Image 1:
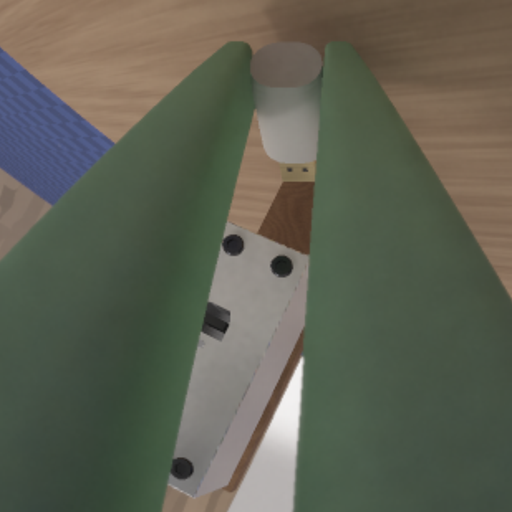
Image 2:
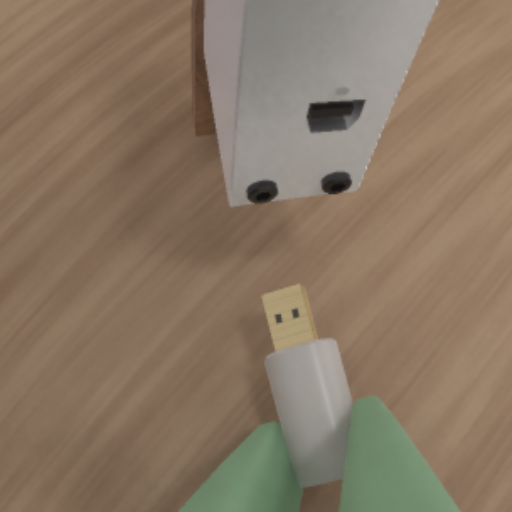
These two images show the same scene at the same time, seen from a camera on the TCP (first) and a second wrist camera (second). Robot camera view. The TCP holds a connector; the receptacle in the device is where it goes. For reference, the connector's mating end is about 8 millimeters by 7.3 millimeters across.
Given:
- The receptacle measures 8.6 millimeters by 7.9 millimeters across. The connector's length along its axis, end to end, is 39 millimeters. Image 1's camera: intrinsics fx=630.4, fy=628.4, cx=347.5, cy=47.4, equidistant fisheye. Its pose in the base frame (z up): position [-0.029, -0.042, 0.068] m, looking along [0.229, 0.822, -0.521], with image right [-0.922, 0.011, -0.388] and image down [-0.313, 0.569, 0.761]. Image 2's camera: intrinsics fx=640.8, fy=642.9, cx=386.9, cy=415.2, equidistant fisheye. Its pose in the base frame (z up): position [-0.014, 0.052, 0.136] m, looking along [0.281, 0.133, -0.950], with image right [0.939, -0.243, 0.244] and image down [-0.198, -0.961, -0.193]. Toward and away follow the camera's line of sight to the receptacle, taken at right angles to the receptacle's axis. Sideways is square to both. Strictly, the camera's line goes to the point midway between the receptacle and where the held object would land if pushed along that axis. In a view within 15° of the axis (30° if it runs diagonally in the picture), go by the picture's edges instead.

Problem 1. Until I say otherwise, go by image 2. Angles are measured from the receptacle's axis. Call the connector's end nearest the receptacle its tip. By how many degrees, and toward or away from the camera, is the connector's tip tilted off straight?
8 degrees, toward the camera.

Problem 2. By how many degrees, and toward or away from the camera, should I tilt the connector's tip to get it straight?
8 degrees, away from the camera.

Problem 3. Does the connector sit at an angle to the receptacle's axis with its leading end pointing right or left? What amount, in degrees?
Left, 1 degree

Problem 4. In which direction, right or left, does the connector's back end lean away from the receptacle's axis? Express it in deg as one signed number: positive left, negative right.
-1

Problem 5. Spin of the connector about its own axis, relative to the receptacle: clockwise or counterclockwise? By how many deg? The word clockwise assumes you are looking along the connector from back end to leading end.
Counterclockwise, 23 degrees

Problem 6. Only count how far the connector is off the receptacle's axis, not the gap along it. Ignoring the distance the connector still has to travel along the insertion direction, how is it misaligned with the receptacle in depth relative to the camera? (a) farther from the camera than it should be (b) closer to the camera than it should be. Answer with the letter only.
a
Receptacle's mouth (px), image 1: (212, 320)
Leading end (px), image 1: (299, 169)
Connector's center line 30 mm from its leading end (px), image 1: (289, 91)
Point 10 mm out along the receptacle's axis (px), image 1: (203, 312)
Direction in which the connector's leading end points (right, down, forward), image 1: [0.01, 0.68, 0.73]
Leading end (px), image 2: (284, 290)
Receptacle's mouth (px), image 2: (333, 116)
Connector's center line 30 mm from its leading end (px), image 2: (323, 436)
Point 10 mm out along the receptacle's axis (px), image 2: (348, 170)
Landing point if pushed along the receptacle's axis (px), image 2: (273, 240)
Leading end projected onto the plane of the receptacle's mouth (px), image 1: (303, 187)

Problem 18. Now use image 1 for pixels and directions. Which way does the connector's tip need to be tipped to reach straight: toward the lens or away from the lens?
Away from the lens, by 7°.

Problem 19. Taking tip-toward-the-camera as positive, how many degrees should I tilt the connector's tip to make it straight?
-7 degrees
